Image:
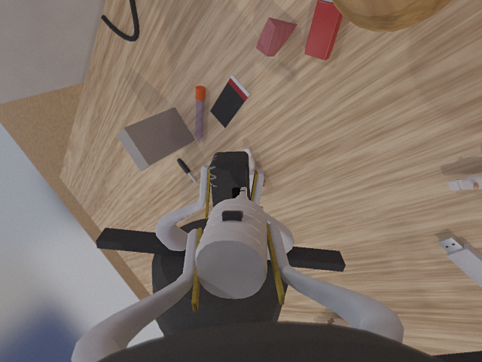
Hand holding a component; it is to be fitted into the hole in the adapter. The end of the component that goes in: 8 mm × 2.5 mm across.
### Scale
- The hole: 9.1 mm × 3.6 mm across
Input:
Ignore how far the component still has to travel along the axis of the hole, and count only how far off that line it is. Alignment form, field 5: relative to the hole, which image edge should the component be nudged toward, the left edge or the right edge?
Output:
Left edge
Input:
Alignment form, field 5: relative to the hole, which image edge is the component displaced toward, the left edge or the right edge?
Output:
Right edge
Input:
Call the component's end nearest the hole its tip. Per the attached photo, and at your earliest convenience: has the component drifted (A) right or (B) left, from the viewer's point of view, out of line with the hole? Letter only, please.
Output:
A
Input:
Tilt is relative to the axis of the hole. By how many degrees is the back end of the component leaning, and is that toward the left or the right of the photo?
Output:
4.5°, toward the left.
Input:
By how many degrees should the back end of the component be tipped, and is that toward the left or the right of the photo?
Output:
4.5°, toward the right.
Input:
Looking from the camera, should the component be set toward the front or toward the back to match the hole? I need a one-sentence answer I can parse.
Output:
It should be set toward the back.
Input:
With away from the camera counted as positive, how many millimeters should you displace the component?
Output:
2.3 mm
